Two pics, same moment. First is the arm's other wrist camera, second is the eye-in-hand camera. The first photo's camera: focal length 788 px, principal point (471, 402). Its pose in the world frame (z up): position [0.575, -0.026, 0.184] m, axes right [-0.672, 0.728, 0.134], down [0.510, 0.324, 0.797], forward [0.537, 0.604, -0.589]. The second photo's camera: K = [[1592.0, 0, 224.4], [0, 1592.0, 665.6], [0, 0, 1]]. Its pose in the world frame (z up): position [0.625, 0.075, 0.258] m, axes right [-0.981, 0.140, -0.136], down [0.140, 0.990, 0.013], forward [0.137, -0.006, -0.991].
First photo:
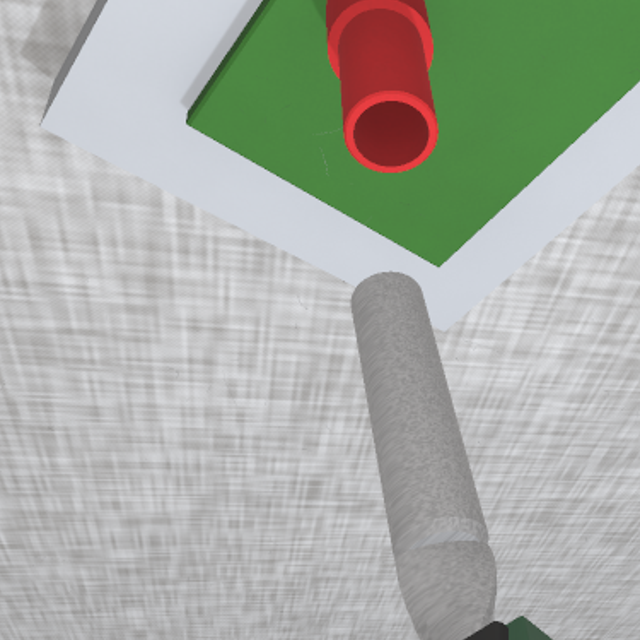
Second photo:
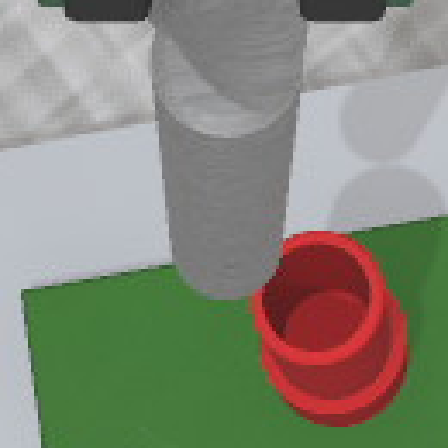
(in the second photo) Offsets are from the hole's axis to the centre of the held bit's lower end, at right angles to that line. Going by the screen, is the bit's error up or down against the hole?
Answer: The error is down on the screen.

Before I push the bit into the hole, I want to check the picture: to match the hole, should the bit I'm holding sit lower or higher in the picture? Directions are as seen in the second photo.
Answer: higher

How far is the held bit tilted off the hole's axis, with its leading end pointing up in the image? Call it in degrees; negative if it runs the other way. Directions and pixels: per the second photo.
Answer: -3

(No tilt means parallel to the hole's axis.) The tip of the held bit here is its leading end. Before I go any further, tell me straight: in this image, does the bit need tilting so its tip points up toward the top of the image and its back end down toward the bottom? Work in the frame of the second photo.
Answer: Yes

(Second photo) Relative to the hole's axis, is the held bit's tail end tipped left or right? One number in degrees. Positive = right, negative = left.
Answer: 8
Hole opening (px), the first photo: (391, 135)
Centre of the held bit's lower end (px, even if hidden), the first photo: (386, 296)
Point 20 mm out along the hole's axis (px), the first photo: (400, 210)
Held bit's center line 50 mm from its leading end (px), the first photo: (447, 575)
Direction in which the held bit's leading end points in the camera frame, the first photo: [-0.21, -0.71, 0.67]
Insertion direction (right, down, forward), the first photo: [-0.13, -0.80, 0.59]
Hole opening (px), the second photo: (316, 297)
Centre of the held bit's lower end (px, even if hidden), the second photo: (226, 248)
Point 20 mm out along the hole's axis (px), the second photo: (301, 257)
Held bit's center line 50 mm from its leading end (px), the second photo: (226, 37)
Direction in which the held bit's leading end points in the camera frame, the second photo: [0.00, 0.03, 1.00]
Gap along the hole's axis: 33.0 mm
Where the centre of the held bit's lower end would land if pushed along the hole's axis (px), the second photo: (263, 315)
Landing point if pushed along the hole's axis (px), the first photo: (373, 164)

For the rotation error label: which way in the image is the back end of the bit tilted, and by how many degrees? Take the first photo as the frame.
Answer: Right, 4°

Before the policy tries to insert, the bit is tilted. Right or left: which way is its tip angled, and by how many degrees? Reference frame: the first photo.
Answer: Left, 4 degrees

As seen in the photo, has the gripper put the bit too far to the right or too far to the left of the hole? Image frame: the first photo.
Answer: It has put it too far to the left.

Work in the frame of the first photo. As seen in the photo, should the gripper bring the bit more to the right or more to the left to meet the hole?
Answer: It should bring it more to the right.

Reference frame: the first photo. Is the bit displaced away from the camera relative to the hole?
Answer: Yes

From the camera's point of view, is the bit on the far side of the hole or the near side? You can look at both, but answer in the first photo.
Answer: The far side
